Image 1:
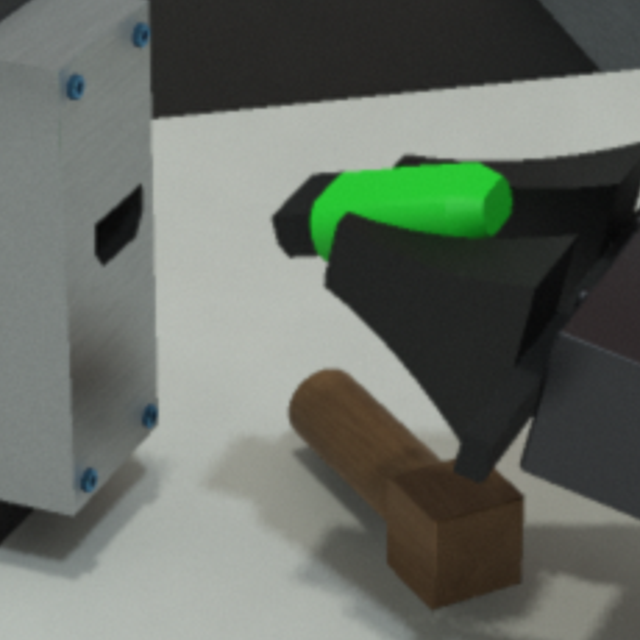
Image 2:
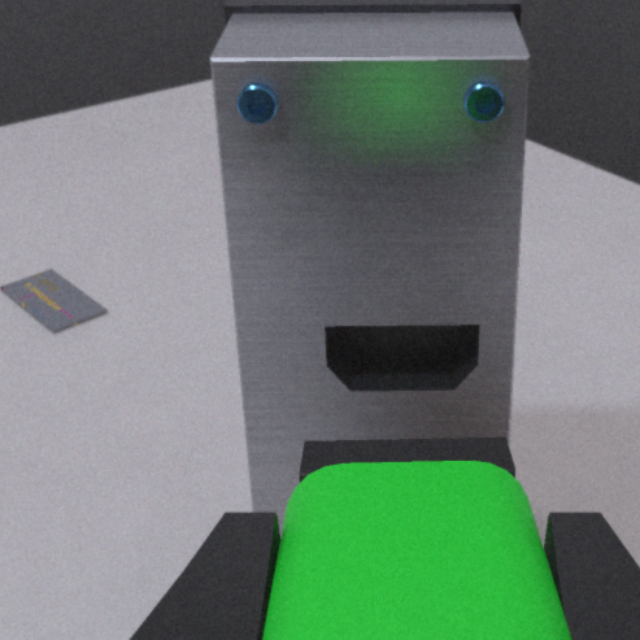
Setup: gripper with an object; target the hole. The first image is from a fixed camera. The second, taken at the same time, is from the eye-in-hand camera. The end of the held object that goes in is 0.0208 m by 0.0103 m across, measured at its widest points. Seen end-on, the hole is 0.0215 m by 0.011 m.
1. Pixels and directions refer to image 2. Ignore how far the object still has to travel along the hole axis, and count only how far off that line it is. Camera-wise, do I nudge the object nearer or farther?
farther

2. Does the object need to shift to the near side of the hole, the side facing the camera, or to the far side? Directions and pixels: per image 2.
far

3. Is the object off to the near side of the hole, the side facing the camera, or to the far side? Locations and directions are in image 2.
near

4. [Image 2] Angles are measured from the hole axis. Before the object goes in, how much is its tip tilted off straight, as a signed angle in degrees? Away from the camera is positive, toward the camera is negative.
+14.2°

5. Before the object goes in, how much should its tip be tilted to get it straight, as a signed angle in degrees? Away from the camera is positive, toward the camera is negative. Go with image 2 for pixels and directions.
-14.2°

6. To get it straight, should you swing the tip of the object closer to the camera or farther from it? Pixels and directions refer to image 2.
closer
